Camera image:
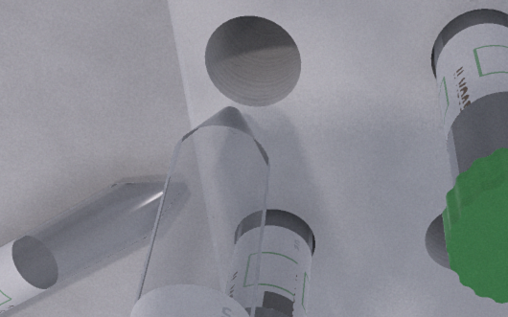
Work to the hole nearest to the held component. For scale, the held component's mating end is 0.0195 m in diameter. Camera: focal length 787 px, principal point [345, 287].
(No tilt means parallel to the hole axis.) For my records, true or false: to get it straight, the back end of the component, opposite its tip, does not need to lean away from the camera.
True
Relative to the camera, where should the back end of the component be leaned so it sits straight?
Toward the camera
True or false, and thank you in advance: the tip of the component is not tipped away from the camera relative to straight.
True
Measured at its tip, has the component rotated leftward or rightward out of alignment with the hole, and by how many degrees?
Leftward, 3°
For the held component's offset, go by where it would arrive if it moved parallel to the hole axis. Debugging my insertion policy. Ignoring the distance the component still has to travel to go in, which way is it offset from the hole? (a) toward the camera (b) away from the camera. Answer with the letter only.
b
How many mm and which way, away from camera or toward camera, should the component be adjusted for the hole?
8 mm toward the camera.
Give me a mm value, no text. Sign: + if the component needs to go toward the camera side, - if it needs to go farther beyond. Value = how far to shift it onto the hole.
8
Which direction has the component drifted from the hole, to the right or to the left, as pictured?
It has drifted to the left.
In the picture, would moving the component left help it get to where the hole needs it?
No
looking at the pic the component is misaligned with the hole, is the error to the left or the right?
to the left
